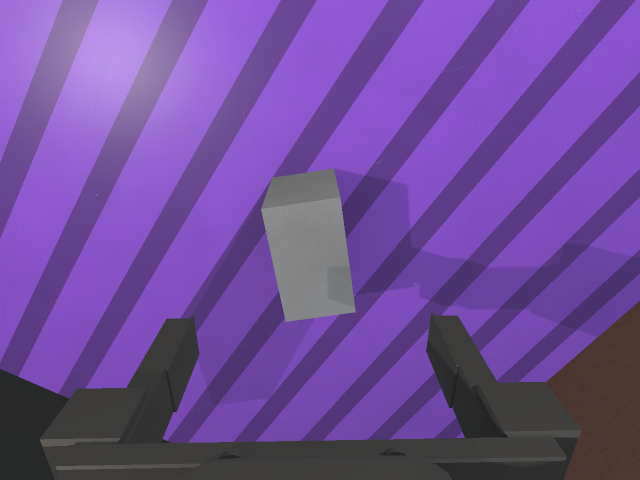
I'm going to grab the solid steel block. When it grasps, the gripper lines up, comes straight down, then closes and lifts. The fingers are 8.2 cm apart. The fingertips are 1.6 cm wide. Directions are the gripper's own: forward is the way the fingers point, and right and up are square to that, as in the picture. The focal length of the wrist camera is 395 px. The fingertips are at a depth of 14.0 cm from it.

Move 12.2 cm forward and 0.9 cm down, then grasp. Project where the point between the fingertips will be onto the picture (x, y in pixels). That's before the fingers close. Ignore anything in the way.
[312, 230]

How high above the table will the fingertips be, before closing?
1.7 cm

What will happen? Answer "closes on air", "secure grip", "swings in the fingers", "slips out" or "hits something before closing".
secure grip
